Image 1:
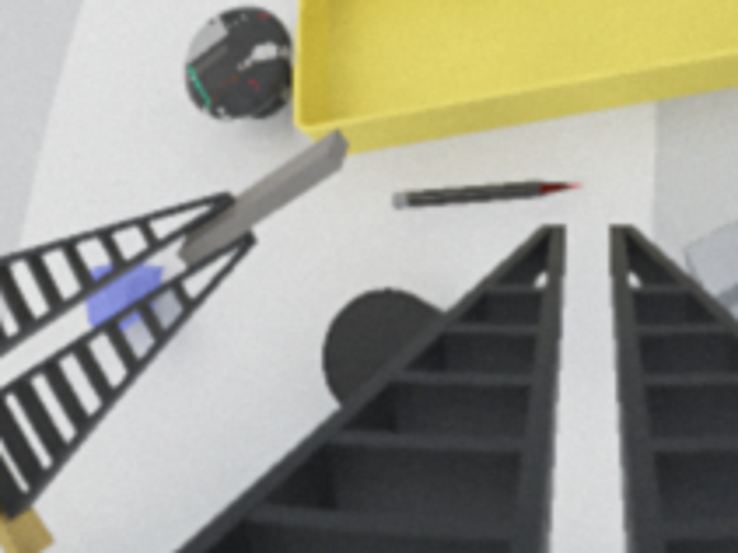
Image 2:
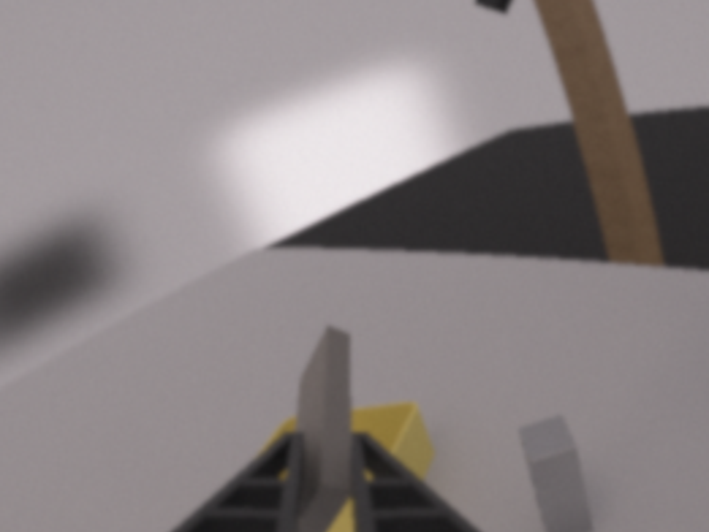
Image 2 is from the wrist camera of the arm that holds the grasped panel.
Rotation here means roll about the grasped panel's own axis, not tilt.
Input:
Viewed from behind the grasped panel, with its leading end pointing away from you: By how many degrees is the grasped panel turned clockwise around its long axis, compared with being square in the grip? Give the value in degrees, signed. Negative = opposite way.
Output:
24

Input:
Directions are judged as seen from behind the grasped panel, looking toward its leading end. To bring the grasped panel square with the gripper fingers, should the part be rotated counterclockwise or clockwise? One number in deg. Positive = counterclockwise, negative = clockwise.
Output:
24
